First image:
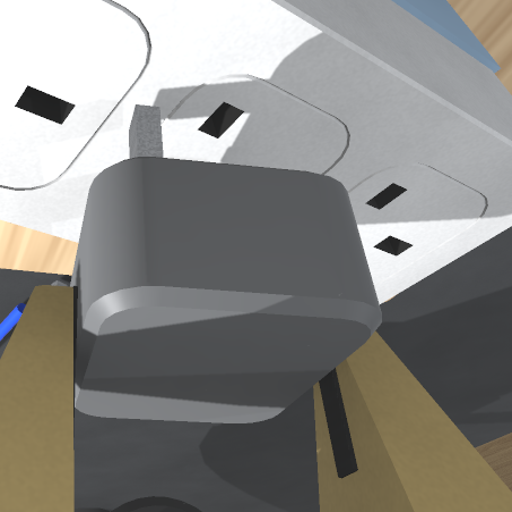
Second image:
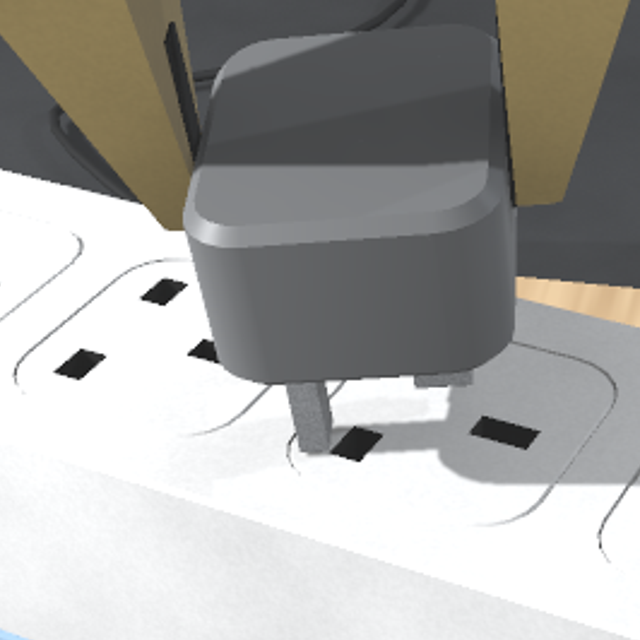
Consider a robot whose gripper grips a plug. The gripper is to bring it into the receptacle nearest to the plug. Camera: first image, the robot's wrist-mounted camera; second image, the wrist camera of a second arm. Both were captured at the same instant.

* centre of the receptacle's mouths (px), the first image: [220, 176]
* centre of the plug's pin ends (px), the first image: [183, 165]
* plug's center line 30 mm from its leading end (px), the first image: [197, 316]
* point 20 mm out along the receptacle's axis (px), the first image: [245, 261]
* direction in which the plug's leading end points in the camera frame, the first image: [0.01, -0.82, 0.57]
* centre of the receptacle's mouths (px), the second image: [455, 418]
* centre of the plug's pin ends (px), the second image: [391, 383]
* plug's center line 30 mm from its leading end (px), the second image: [360, 190]
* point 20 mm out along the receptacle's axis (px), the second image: [453, 288]
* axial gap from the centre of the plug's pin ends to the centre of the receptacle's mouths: 0.0022 m
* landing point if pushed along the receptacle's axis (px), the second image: [391, 397]
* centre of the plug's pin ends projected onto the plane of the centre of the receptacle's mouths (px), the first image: [181, 156]
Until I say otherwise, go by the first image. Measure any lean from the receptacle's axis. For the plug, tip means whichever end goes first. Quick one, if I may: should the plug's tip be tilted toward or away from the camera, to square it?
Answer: Away
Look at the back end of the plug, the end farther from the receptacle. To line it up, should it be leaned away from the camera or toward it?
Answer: Toward it
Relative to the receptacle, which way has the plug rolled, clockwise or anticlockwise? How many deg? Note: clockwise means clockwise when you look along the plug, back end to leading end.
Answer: anticlockwise, 24 degrees
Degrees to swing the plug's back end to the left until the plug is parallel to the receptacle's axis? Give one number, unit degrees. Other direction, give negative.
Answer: -7
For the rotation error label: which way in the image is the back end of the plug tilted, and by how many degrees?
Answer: Left, 7°
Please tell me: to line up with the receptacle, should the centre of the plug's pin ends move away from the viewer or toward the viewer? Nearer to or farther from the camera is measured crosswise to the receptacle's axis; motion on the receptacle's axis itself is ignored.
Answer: away
